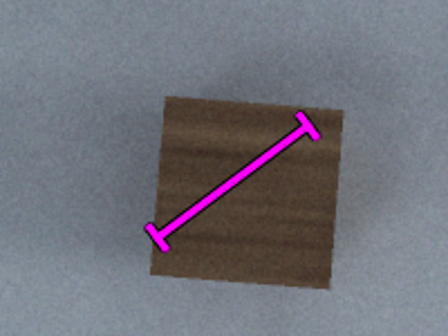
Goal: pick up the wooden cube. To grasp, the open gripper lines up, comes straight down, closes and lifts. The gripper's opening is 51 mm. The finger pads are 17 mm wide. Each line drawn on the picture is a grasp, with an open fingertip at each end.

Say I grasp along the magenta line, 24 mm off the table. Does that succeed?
No
